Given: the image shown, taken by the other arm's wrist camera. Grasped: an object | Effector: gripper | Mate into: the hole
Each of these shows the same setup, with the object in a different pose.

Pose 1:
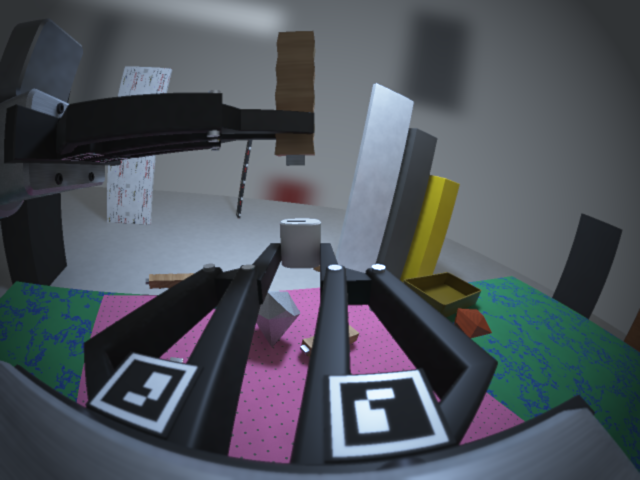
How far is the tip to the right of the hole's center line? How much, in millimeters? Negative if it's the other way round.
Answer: 0.0
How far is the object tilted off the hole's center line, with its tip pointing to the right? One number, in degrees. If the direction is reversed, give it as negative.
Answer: 0
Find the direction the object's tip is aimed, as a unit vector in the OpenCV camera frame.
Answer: [0.00, 0.97, 0.26]
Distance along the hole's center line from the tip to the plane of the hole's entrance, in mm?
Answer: 27.7 mm

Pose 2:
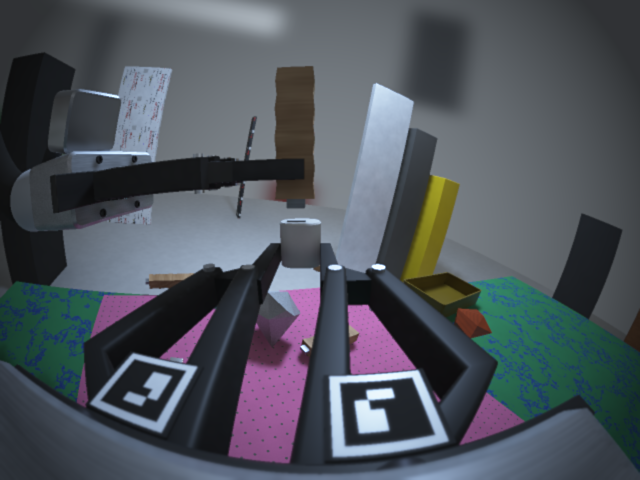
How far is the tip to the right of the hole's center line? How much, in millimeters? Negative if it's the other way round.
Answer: 0.0
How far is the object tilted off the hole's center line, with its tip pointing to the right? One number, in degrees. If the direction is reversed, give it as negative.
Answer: 0
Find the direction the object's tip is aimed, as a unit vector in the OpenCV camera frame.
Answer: [0.00, 0.97, 0.26]
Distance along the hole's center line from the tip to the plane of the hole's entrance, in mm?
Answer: 6.6 mm
